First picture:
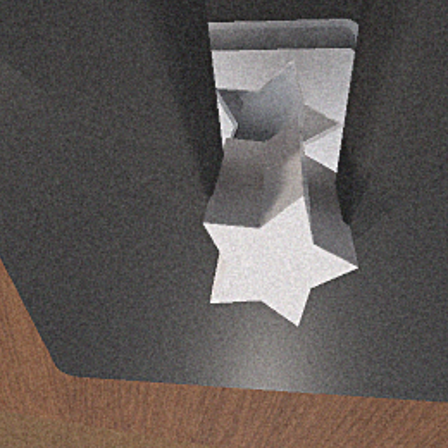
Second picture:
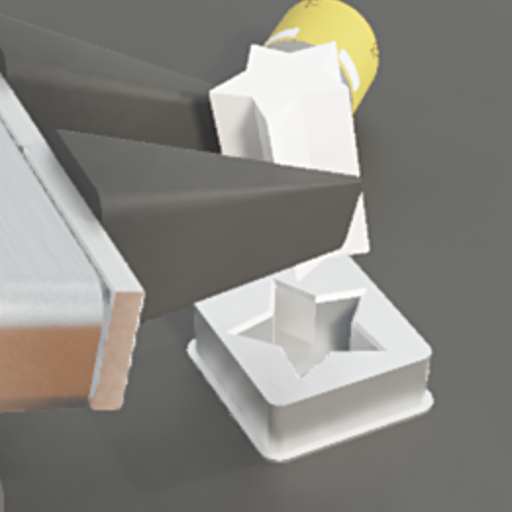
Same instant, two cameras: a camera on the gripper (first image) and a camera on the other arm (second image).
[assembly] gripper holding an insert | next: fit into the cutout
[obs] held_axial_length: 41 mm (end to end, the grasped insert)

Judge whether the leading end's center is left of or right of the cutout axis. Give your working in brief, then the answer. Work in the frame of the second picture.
Leading end at [309, 238], cutout at [310, 324]
Gap along the axis ≈ 23.4 mm
Pushed straight in, it lands at [306, 318]
Its miss has a component of 4.5 px left
Scale that way ≈ 4.01 px/mm
Offset = 4.5 / 4.01 = 1.1 mm
Answer: Left

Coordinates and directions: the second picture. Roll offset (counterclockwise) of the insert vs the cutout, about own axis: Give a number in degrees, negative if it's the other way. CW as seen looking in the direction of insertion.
-3

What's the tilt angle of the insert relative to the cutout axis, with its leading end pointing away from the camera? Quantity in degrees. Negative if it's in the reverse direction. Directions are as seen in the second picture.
2

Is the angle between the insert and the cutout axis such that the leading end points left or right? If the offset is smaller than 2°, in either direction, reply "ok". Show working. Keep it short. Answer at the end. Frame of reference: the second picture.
Leading end at [309, 238]
30 mm back along its center line: [290, 124]
If it were straight, that would be at [314, 120]
The difference has a component of 24.4 px left
At about 4.58 px/mm, that's 24.4 / 4.58 = 5.3 mm
Its back end leans asin(5.3 / 30) = 10° that way, so its leading end points right
Answer: Right

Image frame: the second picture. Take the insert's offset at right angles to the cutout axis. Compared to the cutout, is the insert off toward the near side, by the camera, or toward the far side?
Toward the far side, 2.4 mm.

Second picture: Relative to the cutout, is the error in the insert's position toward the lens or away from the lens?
Away from the lens
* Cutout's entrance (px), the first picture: [273, 126]
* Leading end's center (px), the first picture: [277, 172]
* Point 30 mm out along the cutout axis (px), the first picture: [264, 187]
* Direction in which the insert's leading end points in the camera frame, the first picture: [0.02, -0.54, 0.84]
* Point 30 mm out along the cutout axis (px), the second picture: [315, 220]
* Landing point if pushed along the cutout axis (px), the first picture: [282, 126]
